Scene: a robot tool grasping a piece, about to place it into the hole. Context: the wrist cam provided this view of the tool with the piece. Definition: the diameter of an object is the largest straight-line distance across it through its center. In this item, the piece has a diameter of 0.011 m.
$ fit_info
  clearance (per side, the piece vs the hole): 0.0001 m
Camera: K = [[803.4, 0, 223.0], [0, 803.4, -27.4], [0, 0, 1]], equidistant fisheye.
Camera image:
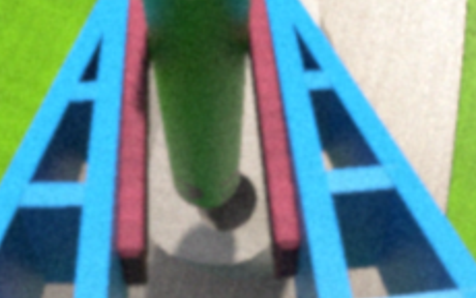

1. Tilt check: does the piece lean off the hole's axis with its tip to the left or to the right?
Left
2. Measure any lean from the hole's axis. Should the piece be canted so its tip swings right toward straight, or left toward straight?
Right
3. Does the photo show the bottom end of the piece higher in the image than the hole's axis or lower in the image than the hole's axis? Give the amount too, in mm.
Higher, 1 mm
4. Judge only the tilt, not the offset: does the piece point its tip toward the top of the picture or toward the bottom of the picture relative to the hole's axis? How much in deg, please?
Down, 1°
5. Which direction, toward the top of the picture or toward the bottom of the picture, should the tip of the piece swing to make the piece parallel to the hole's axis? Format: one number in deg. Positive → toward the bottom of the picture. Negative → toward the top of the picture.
-1
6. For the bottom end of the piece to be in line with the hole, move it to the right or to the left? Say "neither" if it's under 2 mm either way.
neither
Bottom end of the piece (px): x=205, y=176
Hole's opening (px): x=226, y=200
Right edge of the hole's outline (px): x=257, y=197
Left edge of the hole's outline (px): x=196, y=202
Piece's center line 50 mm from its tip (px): x=198, y=31
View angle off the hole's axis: 23°
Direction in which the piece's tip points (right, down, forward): [0.00, 0.54, 0.84]
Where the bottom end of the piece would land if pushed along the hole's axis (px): x=226, y=194
